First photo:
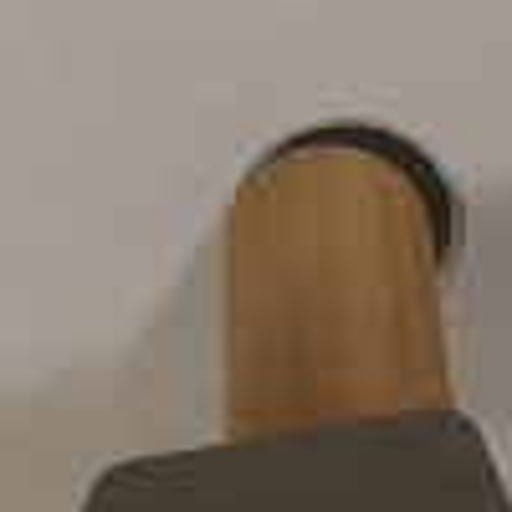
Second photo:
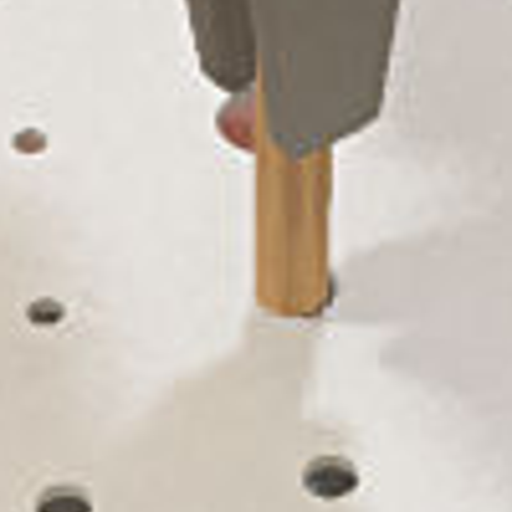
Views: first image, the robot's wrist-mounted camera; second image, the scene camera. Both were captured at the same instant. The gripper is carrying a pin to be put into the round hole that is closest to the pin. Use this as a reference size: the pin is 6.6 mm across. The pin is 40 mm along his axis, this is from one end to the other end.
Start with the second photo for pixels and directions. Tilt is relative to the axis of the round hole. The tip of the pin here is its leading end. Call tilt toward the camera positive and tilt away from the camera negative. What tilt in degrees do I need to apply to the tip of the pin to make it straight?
+2°
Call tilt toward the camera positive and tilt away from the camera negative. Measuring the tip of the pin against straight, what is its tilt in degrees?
-2°
